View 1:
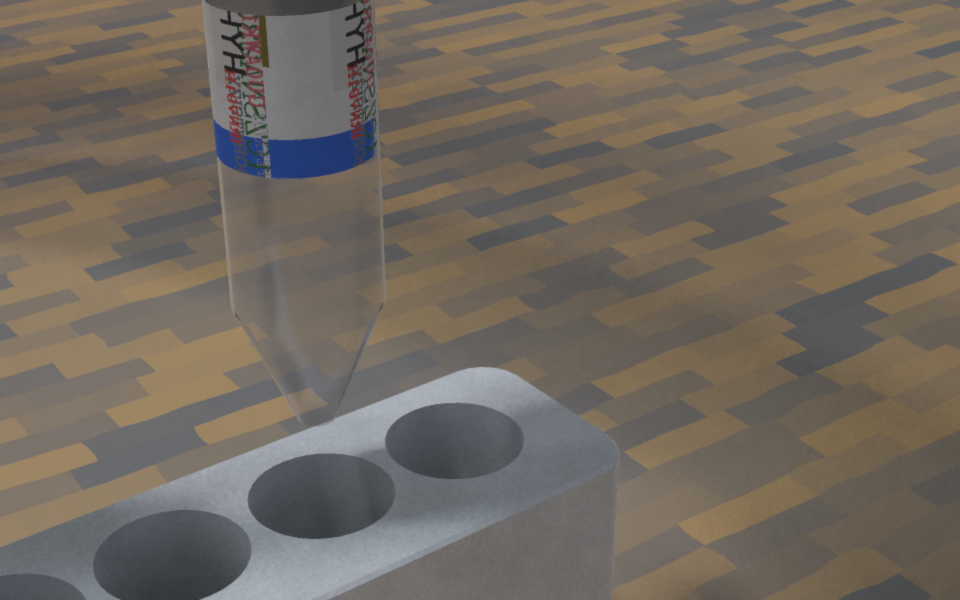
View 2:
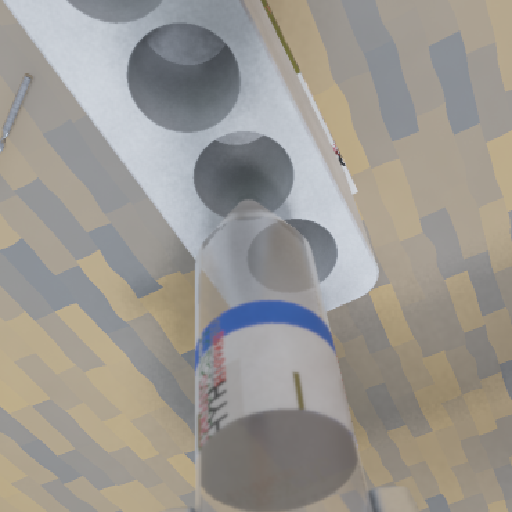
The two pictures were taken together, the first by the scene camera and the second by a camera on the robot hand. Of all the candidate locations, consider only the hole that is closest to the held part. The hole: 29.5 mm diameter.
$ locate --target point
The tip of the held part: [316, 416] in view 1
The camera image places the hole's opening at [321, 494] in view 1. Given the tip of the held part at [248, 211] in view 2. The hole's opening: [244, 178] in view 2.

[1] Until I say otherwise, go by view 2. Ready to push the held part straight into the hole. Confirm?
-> Yes. It's lined up and straight, so guide it straight in.
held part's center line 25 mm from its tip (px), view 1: [309, 303]
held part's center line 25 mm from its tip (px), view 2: [254, 264]
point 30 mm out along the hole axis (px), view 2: [251, 235]
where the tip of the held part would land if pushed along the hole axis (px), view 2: [244, 177]
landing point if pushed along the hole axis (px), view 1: [321, 494]

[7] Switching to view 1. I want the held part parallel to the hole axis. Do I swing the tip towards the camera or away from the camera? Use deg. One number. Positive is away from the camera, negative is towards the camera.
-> 0

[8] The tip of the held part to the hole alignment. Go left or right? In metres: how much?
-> 0.000 m
